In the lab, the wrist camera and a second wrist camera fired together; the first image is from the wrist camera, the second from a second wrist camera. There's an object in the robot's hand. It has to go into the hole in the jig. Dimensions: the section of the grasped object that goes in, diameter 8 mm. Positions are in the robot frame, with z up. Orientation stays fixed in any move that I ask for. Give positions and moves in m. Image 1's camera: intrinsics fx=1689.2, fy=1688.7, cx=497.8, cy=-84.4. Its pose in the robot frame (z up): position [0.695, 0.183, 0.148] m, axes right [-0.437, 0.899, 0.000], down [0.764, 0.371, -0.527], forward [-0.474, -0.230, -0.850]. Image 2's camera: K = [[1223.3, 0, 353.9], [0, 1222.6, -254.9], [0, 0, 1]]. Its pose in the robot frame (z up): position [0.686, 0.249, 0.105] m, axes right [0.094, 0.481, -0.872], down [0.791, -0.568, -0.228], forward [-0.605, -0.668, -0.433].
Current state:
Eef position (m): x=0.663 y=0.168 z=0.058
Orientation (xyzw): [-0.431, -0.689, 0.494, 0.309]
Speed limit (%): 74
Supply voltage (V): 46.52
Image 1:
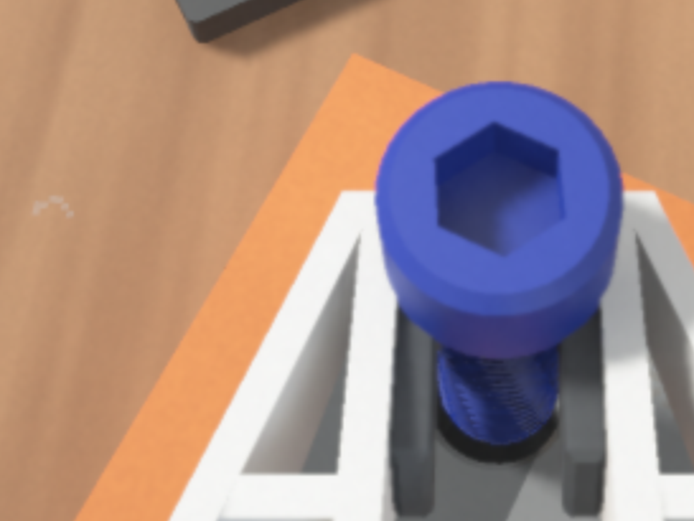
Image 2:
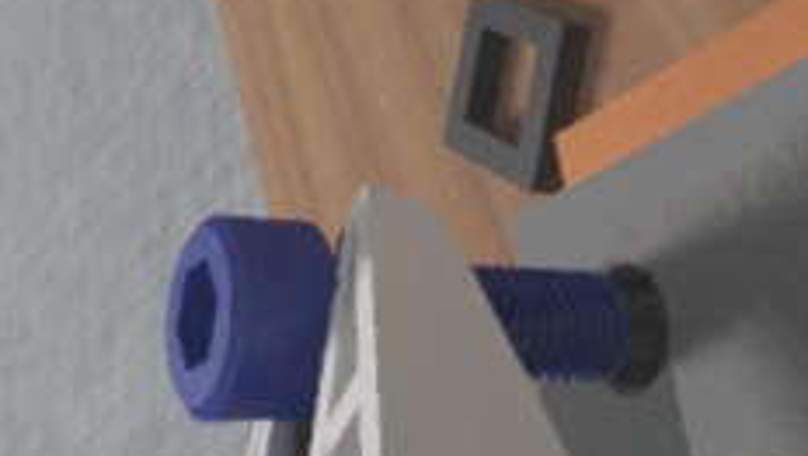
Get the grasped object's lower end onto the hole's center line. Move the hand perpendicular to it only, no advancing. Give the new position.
x=0.663 y=0.168 z=0.058
